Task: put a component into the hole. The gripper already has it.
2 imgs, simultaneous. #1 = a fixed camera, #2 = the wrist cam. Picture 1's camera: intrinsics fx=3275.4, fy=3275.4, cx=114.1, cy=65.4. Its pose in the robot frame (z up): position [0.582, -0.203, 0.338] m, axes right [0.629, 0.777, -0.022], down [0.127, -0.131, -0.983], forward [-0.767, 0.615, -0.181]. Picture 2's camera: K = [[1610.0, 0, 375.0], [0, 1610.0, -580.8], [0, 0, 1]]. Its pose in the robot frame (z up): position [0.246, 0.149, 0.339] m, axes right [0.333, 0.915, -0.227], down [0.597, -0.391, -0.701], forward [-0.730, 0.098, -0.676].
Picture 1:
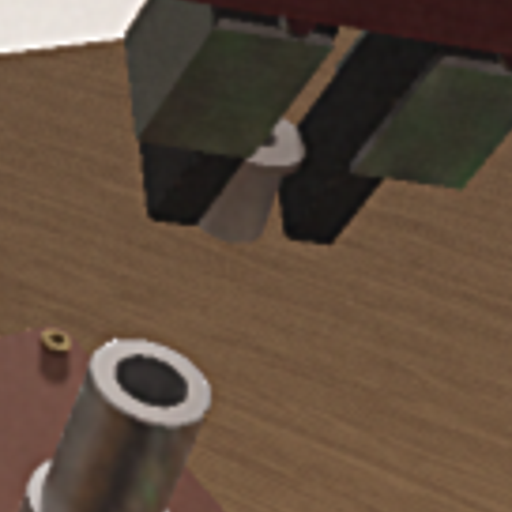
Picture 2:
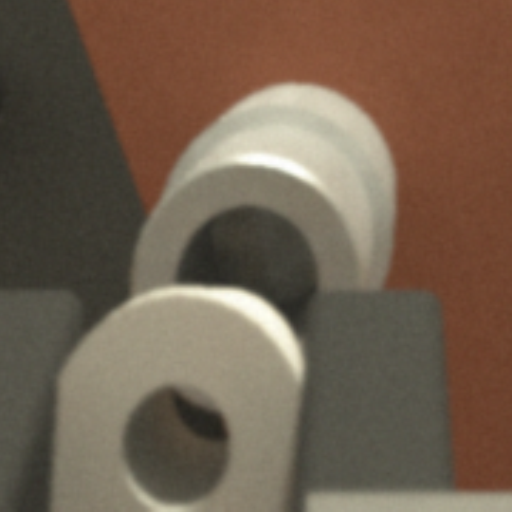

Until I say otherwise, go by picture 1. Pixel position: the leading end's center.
(227, 220)
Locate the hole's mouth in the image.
(151, 380)
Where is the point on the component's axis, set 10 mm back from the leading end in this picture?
(245, 169)
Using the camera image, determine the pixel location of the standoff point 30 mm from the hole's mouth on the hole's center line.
(209, 239)
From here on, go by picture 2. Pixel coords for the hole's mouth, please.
(246, 285)
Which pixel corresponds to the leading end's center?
(218, 386)
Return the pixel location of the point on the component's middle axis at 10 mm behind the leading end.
(194, 420)
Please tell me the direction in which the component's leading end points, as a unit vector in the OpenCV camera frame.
[0.06, 0.35, 0.93]
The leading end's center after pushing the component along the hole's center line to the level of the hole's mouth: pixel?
(264, 288)
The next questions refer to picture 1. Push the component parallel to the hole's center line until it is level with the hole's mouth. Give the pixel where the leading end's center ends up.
(160, 382)
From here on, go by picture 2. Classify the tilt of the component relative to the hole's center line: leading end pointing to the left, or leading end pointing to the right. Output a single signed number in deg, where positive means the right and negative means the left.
2
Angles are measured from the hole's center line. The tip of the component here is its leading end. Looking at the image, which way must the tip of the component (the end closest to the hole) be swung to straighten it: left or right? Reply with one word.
left
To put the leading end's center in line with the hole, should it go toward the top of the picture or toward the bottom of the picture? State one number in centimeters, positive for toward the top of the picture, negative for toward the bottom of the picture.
0.02
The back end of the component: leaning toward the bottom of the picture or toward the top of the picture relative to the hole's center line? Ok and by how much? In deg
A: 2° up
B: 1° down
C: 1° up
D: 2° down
A
